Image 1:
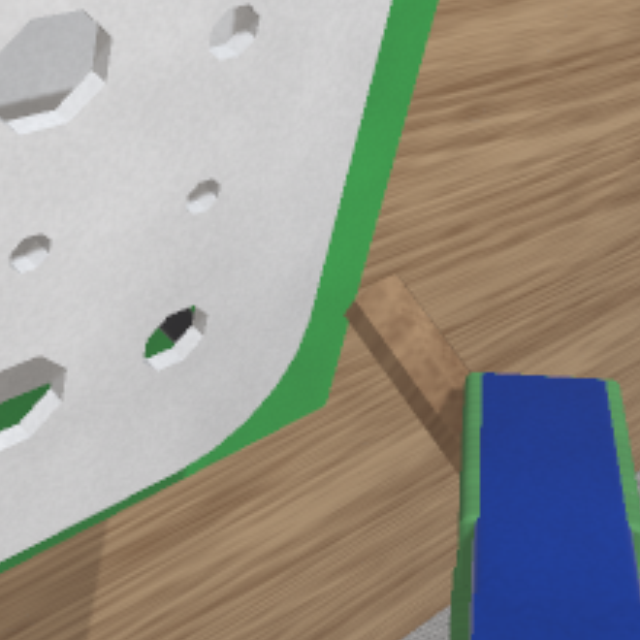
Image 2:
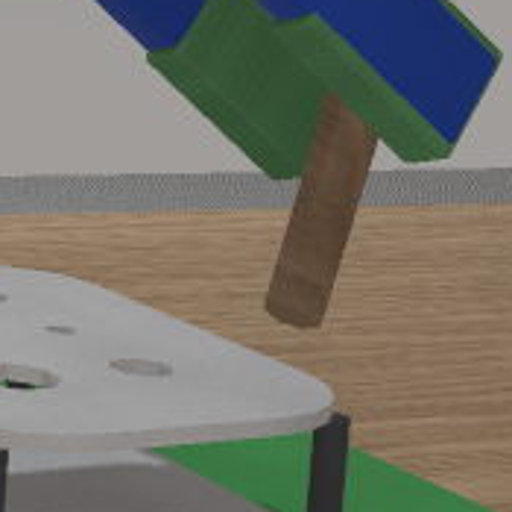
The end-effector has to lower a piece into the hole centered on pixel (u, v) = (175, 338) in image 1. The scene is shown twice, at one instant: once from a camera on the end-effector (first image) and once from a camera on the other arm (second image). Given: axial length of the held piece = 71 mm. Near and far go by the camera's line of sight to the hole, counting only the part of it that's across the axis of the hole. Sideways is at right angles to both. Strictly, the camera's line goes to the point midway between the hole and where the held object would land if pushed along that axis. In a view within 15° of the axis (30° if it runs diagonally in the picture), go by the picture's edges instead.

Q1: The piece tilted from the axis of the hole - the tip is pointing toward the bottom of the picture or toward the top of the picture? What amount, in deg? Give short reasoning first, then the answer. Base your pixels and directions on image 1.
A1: Tip at (373, 296)
10 mm back along its center line: (416, 356)
If it were straight, that would be at (424, 341)
The difference has a component of 15.5 px toward the bottom of the picture
At about 7.78 px/mm, that's 15.5 / 7.78 = 2.0 mm
Its tail end leans asin(2.0 / 10) = 12° that way, so its tip points toward the top of the picture
Answer: up, 12 deg

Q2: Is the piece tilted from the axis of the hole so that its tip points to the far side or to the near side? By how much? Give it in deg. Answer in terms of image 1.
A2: near side, 13 deg

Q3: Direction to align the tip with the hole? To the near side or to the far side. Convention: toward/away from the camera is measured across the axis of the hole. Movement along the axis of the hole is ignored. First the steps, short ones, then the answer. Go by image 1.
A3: Image 1: tip at (373, 296), hole at (175, 338)
Image 2: tip at (293, 312), hole at (141, 367)
Let g be the gap along the axis, d the offset away from image 1's camera, and s the offset downward in image 1
s ≈ -20.4 mm
In image 1 it looks 14.4 mm out along the axis: 0.84 g + 0.54 d + 0.04 s = 14.4
In image 2 it looks 21.7 mm across the axis (right is positive): 0.98 d - 0.21 s = 21.7
Solving: g = 6.7 mm, d = 17.8 mm
Answer: near side

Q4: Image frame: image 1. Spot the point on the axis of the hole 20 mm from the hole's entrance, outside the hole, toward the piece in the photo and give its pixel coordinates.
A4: (280, 443)

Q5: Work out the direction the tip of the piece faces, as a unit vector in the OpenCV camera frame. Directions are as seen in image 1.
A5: [-0.60, -0.73, 0.33]

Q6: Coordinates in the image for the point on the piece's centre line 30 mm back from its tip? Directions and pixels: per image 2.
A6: (347, 133)

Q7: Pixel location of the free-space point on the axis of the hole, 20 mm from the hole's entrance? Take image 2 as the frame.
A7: (152, 231)

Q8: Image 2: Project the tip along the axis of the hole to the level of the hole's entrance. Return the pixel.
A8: (289, 356)

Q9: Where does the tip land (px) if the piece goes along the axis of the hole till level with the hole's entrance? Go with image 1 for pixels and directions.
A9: (340, 268)
